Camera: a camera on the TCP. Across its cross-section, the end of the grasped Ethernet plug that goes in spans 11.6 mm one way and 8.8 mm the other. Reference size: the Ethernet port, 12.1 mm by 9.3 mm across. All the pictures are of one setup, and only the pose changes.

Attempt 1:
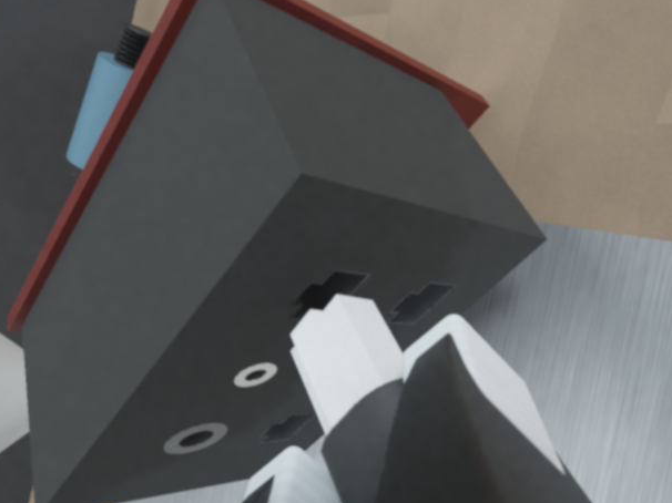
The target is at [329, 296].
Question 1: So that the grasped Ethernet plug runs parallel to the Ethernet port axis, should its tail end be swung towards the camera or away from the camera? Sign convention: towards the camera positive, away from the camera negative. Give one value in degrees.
-6
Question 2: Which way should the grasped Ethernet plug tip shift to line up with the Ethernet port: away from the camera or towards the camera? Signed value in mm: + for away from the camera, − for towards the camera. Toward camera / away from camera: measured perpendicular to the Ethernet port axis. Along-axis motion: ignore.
9
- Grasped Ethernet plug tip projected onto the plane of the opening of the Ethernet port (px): [310, 273]

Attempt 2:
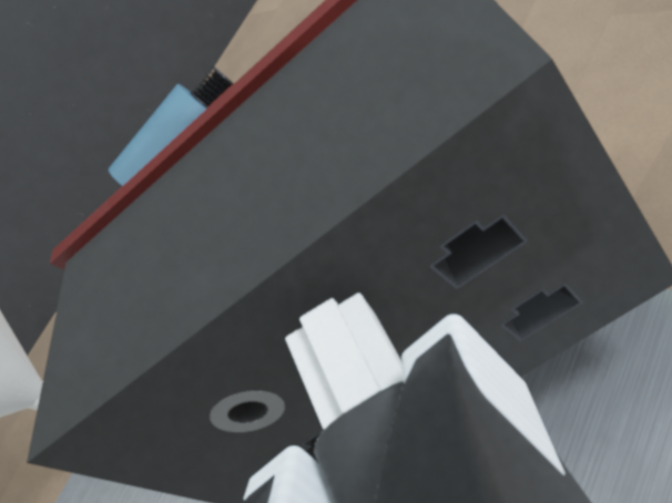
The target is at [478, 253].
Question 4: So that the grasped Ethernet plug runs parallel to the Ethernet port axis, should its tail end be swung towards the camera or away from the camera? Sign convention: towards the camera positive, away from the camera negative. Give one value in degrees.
6
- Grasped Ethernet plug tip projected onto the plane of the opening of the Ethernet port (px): [326, 303]
